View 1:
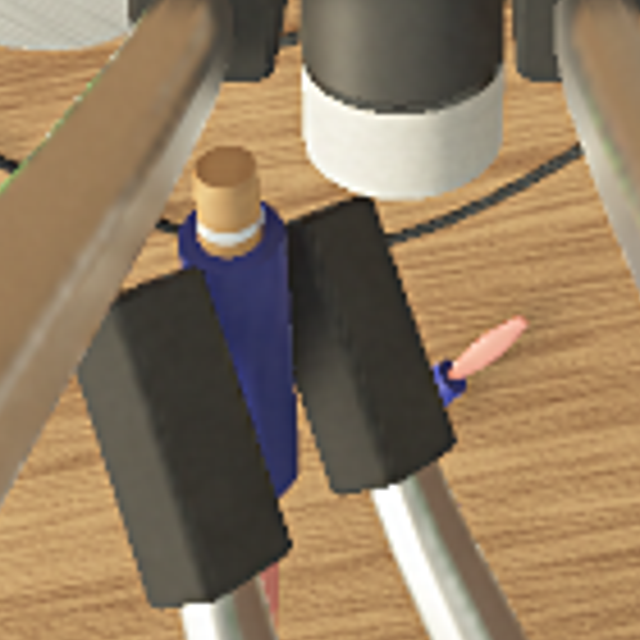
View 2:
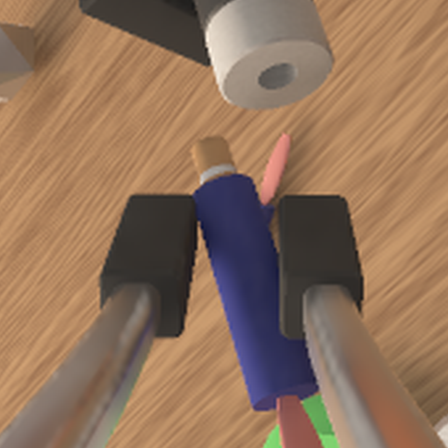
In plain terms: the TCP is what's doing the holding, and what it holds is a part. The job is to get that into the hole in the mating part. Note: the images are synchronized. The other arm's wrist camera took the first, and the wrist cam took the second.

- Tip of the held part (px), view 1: (225, 166)
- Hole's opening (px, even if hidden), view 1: (404, 136)
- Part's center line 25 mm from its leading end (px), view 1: (245, 389)
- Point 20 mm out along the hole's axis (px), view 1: (406, 329)
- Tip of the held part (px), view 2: (209, 145)
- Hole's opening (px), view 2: (277, 76)
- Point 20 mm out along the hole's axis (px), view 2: (322, 213)
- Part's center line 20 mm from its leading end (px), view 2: (251, 281)
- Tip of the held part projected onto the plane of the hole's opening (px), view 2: (205, 132)
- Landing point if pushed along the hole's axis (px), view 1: (223, 145)
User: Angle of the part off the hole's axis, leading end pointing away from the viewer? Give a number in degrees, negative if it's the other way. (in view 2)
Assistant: -2.0
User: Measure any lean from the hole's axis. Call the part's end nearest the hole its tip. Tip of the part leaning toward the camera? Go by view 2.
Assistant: Yes
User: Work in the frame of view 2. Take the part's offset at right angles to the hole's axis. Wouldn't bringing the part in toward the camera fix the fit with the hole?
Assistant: Yes
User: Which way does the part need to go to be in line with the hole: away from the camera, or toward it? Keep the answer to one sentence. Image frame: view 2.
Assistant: It needs to go toward the camera.
